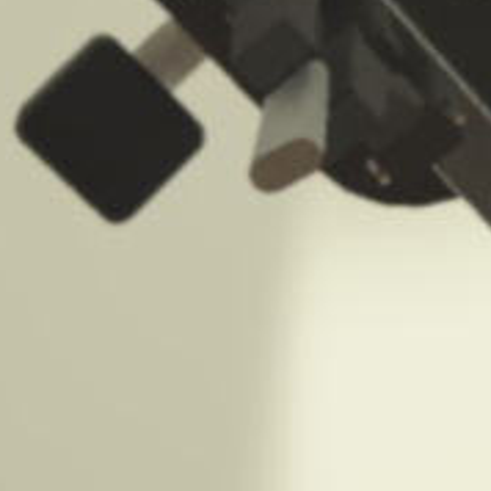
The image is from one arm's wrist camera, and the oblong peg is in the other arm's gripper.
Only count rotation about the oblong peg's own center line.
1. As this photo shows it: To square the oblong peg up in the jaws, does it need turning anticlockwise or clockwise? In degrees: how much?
Anticlockwise, 12°
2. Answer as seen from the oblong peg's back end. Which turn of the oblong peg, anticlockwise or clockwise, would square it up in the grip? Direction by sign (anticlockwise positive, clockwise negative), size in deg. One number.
-12
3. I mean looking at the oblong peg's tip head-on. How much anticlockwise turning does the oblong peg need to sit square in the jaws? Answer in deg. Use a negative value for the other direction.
+12
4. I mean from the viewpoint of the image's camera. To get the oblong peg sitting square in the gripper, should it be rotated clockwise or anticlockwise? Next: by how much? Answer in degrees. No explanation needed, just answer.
Anticlockwise, 12°
